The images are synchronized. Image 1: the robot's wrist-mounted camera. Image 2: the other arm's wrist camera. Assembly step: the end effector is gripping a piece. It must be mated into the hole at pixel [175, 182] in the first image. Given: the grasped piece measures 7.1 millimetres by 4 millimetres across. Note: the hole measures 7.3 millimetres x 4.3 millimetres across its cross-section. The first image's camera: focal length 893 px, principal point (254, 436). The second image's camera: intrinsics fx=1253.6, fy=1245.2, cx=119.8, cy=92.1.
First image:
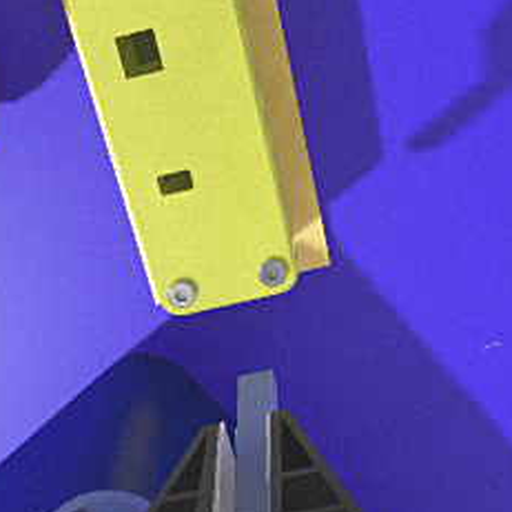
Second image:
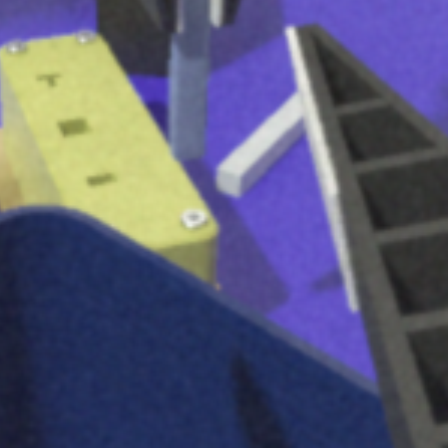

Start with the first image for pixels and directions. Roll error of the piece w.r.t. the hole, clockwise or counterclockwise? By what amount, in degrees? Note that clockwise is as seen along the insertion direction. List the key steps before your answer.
Across its tip, its midline runs from (242, 384) to (272, 377)
Matched to the hole, that would run from (242, 384) to (272, 377)
So it's rolled about 0°
Answer: 0°

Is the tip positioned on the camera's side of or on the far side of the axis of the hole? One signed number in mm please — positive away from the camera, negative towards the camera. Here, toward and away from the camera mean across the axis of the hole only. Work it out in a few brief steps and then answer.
The first image: tip at (257, 380), hole at (175, 182)
The second image: tip at (187, 155), hole at (101, 179)
Let g be the gap along the axis, d the offset away from the first image's camera, and s the offset to the right in the first image
s ≈ 21.1 mm
In the first image it looks 30.6 mm out along the axis: 0.25 g + 0.95 d - 0.21 s = 30.6
In the second image it looks 4.7 mm out along the axis: 0.83 g - 0.56 d - 0.06 s = 4.7
Solving: g = 27.2 mm, d = 29.7 mm
Answer: 29.7
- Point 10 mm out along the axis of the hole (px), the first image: (171, 195)
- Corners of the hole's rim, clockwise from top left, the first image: (155, 176), (189, 168), (195, 188), (161, 196)
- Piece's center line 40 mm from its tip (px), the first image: (258, 490)
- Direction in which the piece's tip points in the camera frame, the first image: [0.00, -0.49, 0.87]
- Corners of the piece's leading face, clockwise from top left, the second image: (171, 154), (198, 149), (203, 157), (175, 161)
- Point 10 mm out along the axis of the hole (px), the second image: (100, 145)
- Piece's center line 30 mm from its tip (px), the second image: (190, 28)
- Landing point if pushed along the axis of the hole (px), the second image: (185, 259)
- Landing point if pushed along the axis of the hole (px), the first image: (257, 328)
